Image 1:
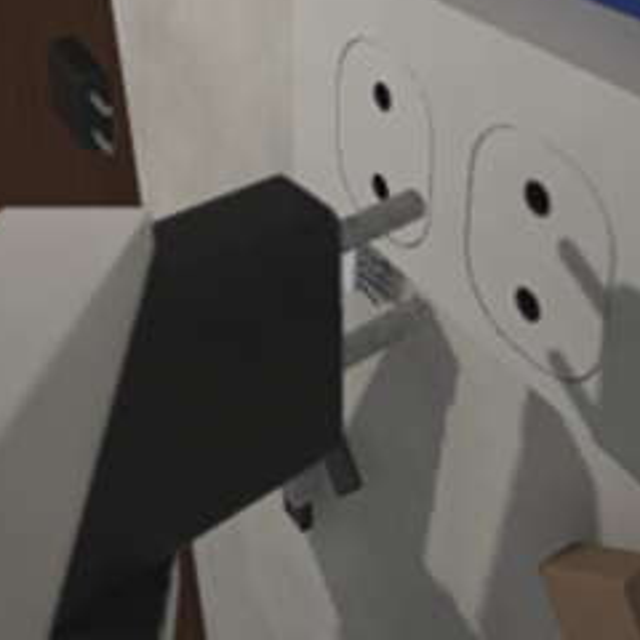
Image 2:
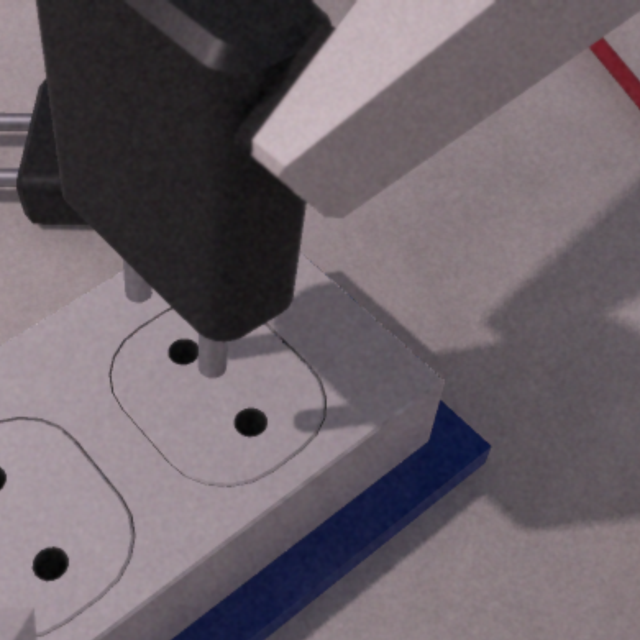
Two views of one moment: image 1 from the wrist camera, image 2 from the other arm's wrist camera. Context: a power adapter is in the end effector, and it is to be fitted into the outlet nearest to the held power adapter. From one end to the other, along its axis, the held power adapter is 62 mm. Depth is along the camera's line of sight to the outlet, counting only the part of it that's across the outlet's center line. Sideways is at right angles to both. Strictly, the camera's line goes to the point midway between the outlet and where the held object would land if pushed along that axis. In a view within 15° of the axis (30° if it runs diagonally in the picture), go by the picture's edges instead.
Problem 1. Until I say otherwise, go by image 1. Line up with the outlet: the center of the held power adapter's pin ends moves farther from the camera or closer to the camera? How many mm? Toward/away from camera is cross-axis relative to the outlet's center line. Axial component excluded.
closer, 2.0 mm
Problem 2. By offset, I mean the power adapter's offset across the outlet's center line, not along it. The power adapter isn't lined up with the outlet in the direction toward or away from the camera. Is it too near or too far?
Too far
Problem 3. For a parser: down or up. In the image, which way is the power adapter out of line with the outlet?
up
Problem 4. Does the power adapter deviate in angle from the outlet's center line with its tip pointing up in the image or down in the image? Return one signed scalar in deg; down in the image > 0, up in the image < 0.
-4
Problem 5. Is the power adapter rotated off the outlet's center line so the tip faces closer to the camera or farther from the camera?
farther
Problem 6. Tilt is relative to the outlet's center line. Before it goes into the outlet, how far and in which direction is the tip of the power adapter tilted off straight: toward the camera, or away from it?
4° away from the camera
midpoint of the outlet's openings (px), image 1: (532,252)
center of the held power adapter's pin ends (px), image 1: (416,259)
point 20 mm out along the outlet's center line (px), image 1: (426,297)
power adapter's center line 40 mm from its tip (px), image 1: (170,383)
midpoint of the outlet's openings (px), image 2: (216,386)
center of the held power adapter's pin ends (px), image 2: (174,330)
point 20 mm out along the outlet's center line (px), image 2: (209,316)
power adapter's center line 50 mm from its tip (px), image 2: (171,51)
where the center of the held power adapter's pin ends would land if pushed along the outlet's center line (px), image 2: (184,392)
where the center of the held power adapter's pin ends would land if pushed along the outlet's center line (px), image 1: (510,222)
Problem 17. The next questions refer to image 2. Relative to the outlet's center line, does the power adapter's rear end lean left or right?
right
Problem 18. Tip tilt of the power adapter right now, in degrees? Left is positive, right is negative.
+5°
